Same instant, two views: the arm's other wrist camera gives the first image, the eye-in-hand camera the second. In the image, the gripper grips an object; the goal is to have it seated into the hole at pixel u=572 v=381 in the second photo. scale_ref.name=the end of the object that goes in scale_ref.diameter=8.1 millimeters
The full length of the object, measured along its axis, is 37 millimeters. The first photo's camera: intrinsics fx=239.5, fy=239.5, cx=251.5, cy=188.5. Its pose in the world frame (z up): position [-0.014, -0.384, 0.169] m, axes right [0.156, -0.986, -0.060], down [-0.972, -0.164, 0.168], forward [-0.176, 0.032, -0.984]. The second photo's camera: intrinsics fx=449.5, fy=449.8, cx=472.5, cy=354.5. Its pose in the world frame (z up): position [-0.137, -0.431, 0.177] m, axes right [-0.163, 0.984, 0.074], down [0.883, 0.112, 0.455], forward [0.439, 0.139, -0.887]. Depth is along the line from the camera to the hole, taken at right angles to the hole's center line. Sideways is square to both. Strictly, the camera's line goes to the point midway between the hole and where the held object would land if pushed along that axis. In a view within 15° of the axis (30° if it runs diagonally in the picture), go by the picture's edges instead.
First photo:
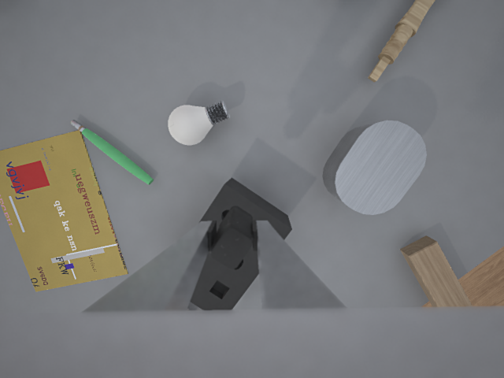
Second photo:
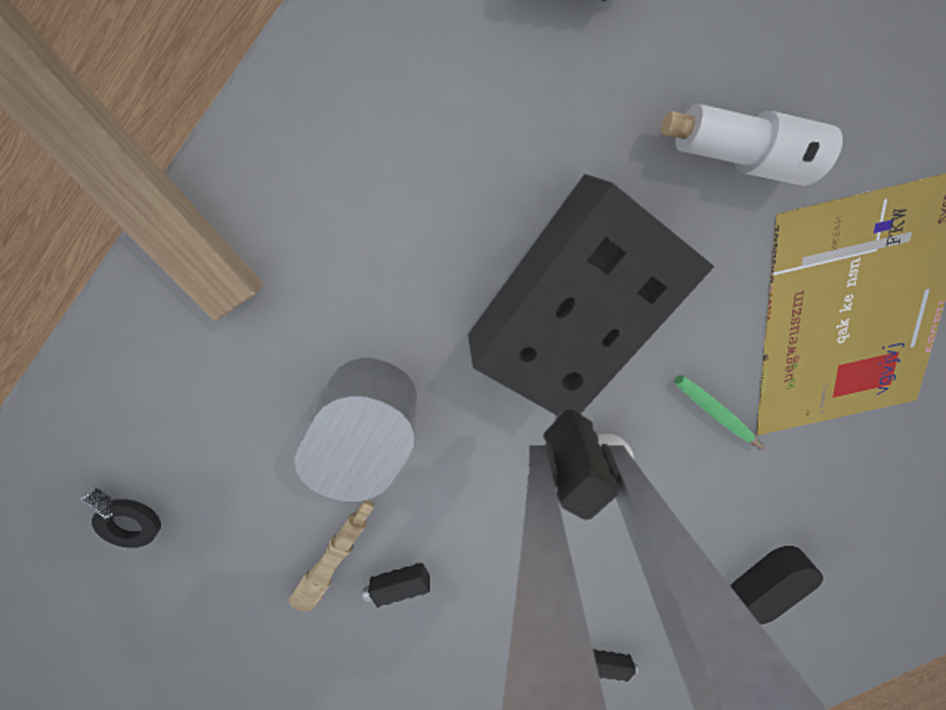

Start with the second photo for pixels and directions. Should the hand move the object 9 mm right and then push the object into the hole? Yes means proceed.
No. Tilt the object's tail end 4° right, pivoting on its tip. Then make that move, and slide it straight in.
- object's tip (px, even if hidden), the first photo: (236, 219)
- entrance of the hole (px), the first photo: (228, 216)
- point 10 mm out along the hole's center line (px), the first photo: (225, 221)
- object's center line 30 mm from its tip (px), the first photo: (232, 241)
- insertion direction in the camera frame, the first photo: [0.06, -0.17, 0.98]
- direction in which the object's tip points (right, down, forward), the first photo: [-0.01, -0.17, 0.99]
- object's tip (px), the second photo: (564, 421)
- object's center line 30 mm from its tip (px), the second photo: (583, 481)
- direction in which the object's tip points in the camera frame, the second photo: [0.00, -0.46, 0.89]
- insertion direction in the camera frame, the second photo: [-0.07, -0.46, 0.89]
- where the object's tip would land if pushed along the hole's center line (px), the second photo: (552, 391)
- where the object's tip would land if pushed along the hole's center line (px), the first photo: (240, 209)
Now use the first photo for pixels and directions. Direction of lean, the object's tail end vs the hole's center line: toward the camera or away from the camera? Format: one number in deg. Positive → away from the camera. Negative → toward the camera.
-2
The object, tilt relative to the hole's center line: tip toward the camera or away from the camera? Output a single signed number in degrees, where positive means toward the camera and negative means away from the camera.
-2
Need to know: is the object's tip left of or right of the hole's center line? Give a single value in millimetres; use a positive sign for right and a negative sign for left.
+5
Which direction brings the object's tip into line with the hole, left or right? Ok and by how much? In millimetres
left, 5 mm
